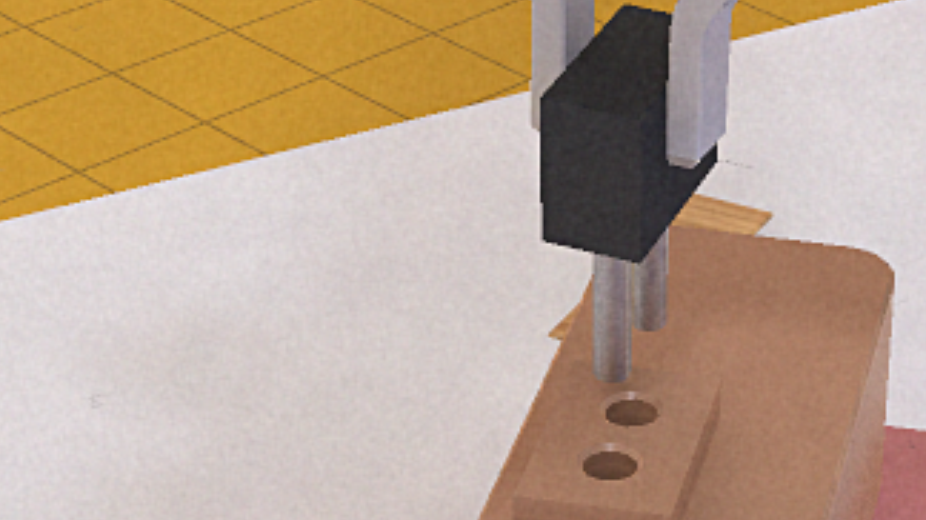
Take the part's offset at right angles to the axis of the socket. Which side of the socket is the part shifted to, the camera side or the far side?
The far side, 16.0 mm.
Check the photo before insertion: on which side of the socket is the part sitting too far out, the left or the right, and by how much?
The right, 1.0 mm
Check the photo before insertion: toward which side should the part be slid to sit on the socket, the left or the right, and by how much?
The left, 1.0 mm
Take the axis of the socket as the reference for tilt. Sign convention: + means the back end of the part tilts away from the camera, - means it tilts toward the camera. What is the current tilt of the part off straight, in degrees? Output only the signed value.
-4
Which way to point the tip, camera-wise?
Toward the camera.
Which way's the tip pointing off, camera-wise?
Away from the camera.
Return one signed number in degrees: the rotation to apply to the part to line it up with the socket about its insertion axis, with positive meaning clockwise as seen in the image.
-10
